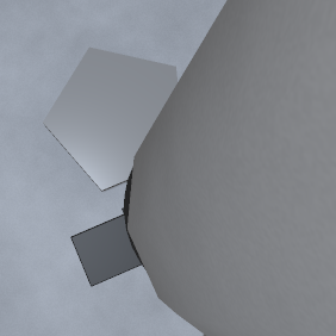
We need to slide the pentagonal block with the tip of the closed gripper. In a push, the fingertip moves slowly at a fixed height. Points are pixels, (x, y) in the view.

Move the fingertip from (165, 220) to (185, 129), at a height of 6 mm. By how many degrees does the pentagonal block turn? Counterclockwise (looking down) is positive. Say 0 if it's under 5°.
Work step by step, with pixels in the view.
In the view, it goes mostly up.
The center of mass is at (118, 118).
The push's line passes right of the center of mass.
Pushing up, right of the center of mass, turns it counterclockwise.
Answer: 25
